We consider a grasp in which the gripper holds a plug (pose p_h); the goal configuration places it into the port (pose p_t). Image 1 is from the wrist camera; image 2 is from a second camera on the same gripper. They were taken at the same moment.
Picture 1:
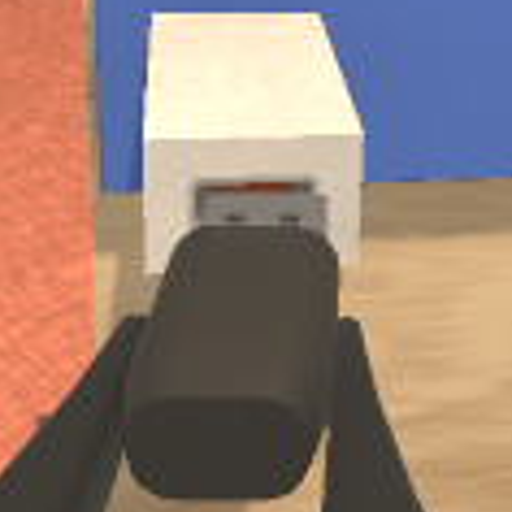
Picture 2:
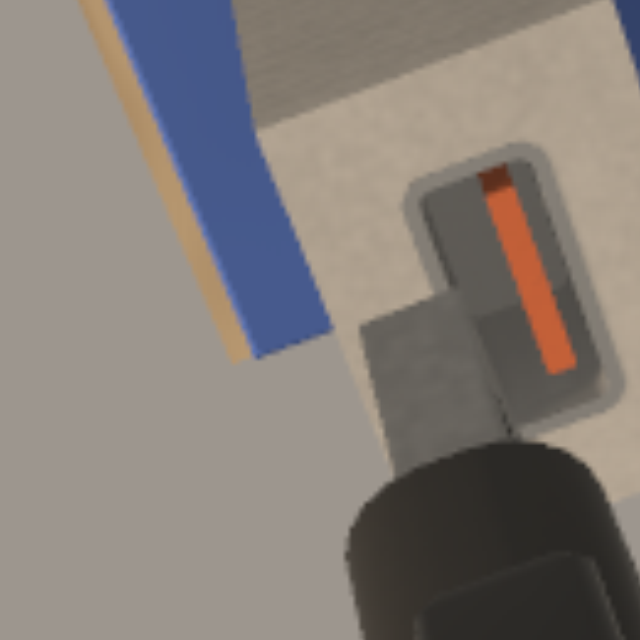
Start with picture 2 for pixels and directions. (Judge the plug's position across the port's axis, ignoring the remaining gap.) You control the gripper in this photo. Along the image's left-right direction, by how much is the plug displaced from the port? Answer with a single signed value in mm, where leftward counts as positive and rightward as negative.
+4.0 mm
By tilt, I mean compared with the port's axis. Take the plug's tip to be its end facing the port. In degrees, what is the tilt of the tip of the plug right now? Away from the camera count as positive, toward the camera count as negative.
-10°
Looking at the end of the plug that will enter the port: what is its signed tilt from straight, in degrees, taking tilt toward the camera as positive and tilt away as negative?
10°
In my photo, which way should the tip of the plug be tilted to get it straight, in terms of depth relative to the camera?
Away from the camera
